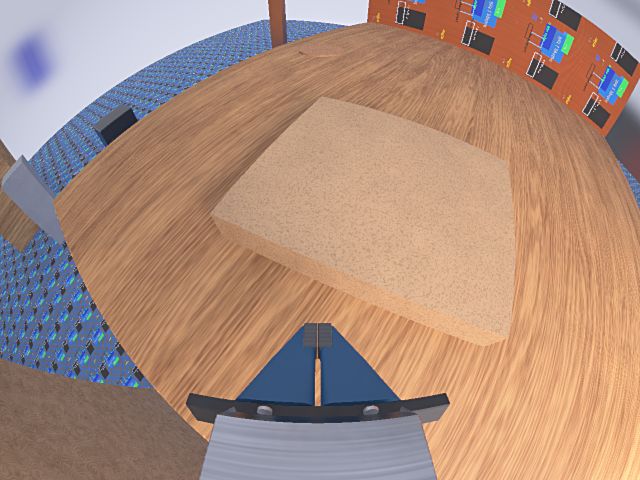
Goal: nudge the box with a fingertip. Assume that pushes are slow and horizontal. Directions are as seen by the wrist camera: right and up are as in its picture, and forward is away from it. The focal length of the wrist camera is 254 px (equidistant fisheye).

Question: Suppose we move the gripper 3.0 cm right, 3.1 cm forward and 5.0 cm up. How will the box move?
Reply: It slides along with almost no turn.

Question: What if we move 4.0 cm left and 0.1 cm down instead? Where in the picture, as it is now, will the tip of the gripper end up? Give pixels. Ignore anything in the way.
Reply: [239, 328]

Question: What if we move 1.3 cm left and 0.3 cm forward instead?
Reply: [292, 326]

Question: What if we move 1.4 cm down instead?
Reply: [317, 354]

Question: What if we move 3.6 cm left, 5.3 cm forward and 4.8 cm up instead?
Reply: [266, 234]
